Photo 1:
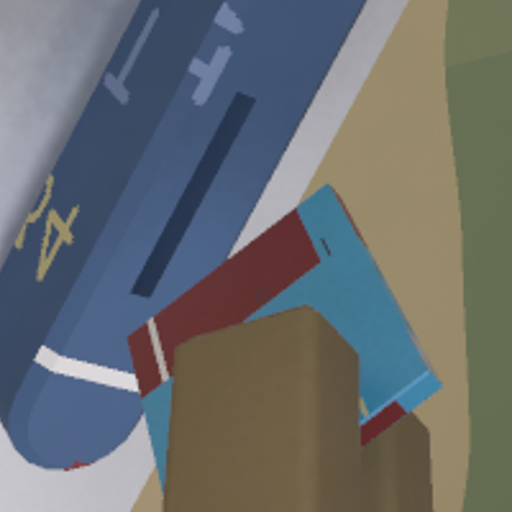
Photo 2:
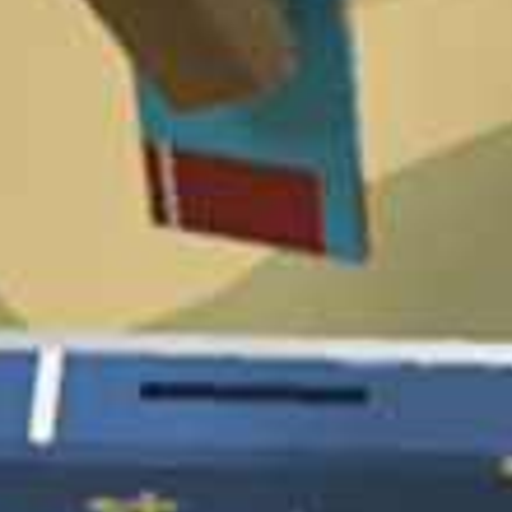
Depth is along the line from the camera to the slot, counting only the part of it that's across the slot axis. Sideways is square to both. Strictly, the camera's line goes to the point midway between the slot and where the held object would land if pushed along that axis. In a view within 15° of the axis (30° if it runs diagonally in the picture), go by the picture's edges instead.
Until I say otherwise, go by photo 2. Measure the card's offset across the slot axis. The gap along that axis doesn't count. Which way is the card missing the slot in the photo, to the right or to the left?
It's missing it to the right.
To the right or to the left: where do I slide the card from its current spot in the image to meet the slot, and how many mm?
To the left, 1 mm
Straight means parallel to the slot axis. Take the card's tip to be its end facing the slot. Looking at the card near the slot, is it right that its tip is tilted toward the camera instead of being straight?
Yes
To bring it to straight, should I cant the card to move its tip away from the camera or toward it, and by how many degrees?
Tip away from the camera, 13°
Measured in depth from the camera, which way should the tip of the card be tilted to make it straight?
Away from the camera
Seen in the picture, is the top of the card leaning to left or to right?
left
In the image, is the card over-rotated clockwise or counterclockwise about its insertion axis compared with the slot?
clockwise
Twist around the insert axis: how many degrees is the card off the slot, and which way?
23°, clockwise
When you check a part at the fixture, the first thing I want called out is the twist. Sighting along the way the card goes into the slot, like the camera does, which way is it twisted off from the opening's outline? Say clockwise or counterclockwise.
clockwise
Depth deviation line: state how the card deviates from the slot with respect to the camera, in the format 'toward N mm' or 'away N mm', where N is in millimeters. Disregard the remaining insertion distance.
away 5 mm
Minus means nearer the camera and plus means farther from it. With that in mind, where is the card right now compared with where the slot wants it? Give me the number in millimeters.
+5 mm
